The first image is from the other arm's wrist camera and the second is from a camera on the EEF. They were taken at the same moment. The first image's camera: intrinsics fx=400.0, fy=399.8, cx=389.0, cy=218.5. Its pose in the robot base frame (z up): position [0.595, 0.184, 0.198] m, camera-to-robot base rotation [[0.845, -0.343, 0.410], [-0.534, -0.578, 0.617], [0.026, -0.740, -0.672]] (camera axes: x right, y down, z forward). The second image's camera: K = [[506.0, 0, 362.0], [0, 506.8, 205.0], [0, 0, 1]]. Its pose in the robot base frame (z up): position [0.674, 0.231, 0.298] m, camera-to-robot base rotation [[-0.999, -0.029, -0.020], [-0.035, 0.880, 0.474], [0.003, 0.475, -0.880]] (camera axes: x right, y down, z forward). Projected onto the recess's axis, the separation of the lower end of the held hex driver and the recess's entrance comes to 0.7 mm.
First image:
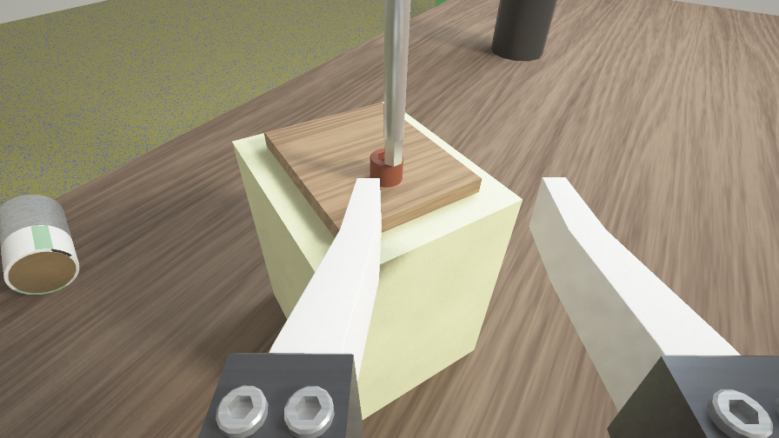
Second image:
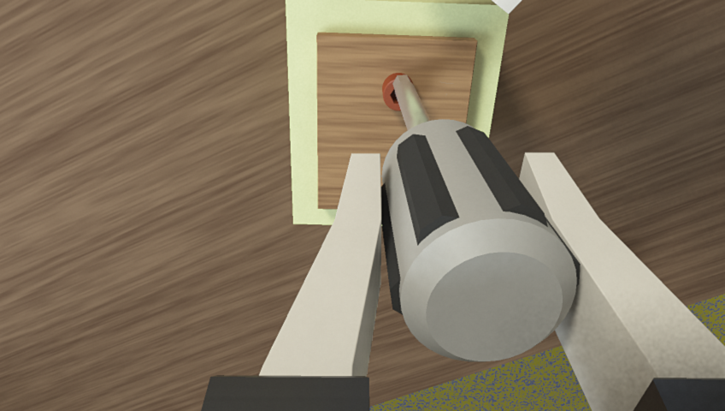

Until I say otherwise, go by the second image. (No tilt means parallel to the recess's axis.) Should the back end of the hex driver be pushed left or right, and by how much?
Left, 2°

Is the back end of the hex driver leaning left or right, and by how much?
Right, 2°

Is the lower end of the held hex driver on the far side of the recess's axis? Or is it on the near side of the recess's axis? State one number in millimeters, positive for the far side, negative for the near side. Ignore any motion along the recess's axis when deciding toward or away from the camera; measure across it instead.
-4.2

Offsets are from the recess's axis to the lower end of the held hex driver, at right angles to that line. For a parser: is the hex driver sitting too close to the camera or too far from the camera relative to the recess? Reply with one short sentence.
It is too close to the camera.

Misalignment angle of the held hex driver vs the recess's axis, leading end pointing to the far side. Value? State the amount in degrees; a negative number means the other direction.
+1

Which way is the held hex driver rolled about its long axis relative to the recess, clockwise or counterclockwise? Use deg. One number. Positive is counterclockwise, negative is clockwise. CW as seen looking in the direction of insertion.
+3
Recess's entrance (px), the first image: [386, 156]
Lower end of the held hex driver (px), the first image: [392, 161]
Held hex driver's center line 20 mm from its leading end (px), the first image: [394, 107]
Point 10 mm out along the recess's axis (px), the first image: [387, 130]
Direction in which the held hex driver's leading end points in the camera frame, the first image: [-0.02, 0.72, 0.70]
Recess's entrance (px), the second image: [399, 95]
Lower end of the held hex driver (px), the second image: [401, 83]
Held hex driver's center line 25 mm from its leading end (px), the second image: [409, 102]
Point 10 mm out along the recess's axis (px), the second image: [401, 103]
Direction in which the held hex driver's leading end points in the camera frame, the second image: [-0.03, -0.45, 0.89]
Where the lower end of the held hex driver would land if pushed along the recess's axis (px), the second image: [401, 82]
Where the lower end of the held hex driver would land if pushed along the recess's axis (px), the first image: [392, 163]

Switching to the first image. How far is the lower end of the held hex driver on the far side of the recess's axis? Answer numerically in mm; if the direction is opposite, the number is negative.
-4.1

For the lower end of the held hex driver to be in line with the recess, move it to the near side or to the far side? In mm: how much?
4.1 mm to the far side

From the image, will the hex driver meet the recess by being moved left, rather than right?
Yes

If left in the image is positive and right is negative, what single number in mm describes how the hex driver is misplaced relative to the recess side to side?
-2.1 mm
